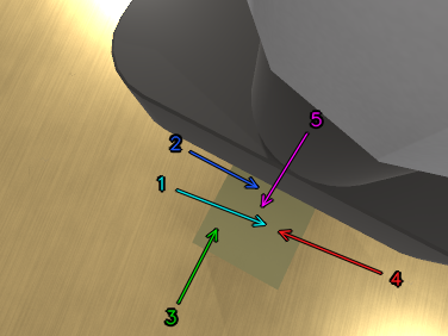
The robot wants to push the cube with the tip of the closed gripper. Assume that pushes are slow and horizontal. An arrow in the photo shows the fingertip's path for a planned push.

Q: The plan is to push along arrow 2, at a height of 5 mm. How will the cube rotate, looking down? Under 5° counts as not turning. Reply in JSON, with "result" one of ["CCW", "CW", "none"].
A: {"result": "CW"}
